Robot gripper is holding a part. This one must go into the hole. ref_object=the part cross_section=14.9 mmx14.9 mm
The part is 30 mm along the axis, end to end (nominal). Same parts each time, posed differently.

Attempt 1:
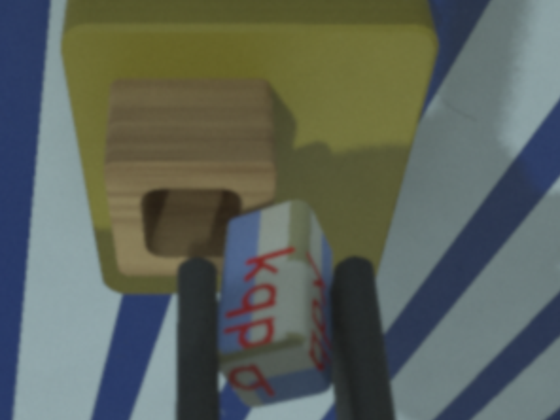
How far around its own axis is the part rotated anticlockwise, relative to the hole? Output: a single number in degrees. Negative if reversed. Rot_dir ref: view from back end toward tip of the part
26.3

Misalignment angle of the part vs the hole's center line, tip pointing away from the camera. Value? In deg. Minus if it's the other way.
6.8
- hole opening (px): (192, 224)
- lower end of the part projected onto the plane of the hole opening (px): (279, 224)

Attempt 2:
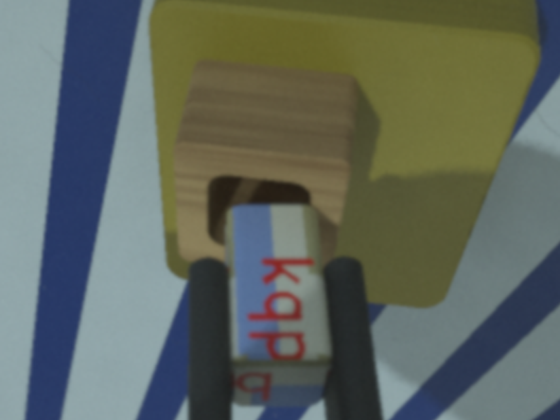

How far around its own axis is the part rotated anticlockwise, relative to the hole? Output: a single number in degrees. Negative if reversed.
0.0
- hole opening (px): (257, 216)
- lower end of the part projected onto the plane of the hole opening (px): (270, 228)
